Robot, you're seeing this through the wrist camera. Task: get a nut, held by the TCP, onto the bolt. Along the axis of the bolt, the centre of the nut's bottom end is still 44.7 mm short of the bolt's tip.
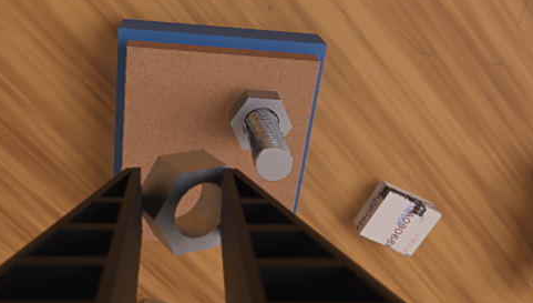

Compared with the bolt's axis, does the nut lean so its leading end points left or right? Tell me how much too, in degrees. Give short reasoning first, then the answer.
Leading end at [177, 191]
10 mm back along its center line: [200, 210]
If it were straight, that would be at [177, 213]
The difference has a component of 23.4 px right
At about 4.76 px/mm, that's 23.4 / 4.76 = 4.9 mm
Its back end leans asin(4.9 / 10) = 29° that way, so its leading end points left
So: left, 29 degrees
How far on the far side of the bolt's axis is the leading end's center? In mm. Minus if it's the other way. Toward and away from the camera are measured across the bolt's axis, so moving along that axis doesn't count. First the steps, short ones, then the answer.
Leading end at [177, 191], bolt at [274, 164]
Gap along the axis ≈ 44.7 mm
Pushed straight on, it lands at [178, 121]
Its miss has a component of 59.1 px toward the camera
Scale that way ≈ 3.11 px/mm
Offset = 59.1 / 3.11 = 19.0 mm
So: -19.0
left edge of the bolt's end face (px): [255, 168]
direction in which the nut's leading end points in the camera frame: [-0.49, -0.37, 0.79]
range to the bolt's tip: 18.2 cm
